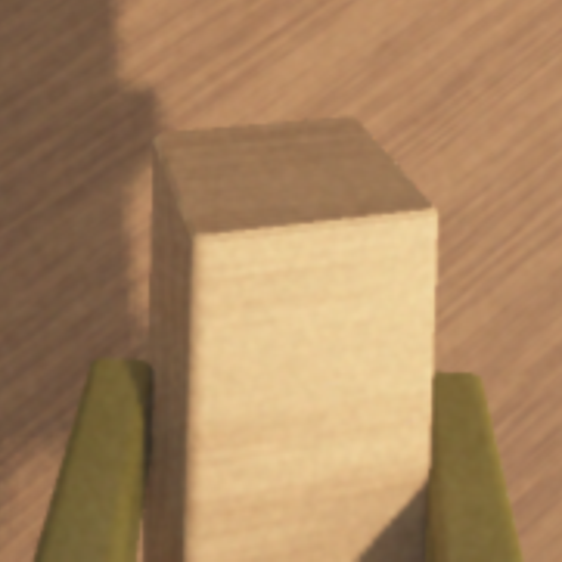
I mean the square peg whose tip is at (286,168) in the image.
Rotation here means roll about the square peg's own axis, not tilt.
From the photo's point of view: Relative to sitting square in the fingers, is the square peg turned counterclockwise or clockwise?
Counterclockwise
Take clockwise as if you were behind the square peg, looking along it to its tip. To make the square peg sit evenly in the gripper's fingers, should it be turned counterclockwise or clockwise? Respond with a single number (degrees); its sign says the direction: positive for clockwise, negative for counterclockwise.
-17
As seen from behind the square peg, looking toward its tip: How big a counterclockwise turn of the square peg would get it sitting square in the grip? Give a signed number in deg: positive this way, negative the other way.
17
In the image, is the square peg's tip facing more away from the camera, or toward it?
Toward
